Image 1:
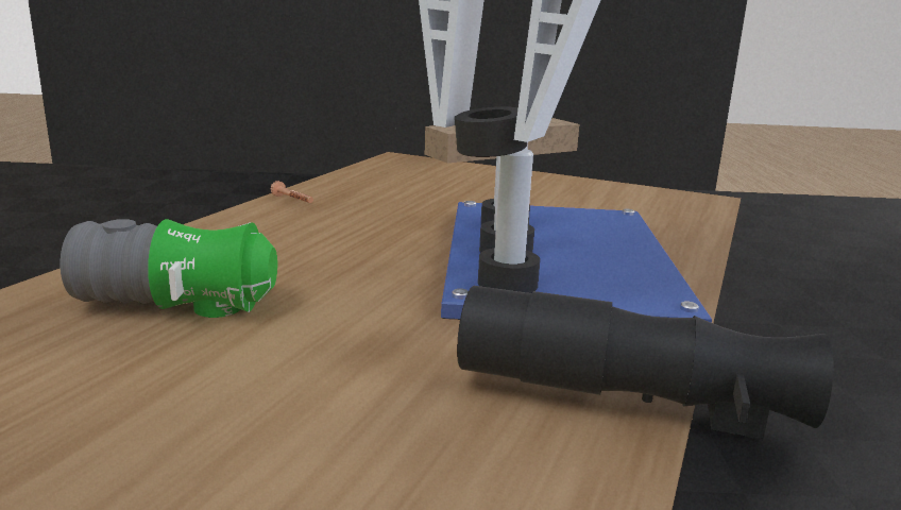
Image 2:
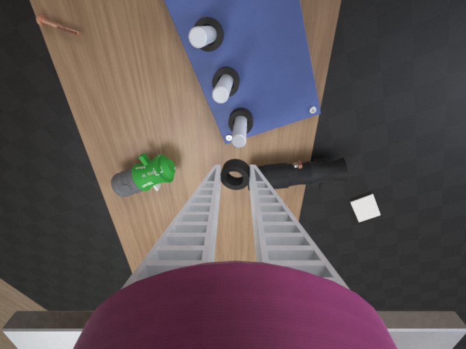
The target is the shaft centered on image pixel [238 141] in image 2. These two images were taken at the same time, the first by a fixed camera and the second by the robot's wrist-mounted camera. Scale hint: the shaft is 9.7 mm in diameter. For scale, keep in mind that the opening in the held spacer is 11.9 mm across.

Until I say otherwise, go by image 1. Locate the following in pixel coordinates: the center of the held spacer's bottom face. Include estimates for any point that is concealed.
(492, 148)
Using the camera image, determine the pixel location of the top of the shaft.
(517, 150)
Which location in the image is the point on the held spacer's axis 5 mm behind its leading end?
(490, 130)
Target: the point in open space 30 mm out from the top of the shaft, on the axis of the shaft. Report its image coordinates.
(524, 47)
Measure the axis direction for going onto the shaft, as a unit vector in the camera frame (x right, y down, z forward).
[-0.04, 0.94, 0.34]
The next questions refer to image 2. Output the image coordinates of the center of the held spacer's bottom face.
(236, 170)
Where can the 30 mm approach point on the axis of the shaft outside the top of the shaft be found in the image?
(235, 164)
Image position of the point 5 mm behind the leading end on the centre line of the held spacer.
(235, 174)
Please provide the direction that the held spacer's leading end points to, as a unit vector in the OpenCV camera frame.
[0.16, -0.61, 0.77]
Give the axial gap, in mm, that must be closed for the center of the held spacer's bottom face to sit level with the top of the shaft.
4 mm
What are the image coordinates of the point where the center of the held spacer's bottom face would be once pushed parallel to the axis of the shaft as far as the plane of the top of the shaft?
(236, 167)
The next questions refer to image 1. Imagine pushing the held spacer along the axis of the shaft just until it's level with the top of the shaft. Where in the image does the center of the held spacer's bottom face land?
(491, 161)
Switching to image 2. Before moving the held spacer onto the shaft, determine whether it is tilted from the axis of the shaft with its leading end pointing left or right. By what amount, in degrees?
Right, 5.1°
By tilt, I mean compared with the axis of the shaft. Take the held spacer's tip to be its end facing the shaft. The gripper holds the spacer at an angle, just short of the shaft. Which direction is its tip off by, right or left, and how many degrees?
Right, 5.1 degrees
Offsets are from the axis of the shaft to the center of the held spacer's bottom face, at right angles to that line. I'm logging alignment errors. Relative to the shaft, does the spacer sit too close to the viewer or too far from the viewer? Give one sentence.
It sits too far from the viewer.
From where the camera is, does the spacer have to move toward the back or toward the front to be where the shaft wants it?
front
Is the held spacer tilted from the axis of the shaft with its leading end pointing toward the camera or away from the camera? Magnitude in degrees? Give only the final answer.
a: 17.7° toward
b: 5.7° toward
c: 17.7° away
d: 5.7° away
b
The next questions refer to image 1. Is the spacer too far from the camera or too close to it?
Too close to the camera, by 18 mm.
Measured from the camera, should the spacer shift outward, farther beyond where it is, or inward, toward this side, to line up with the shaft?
Outward
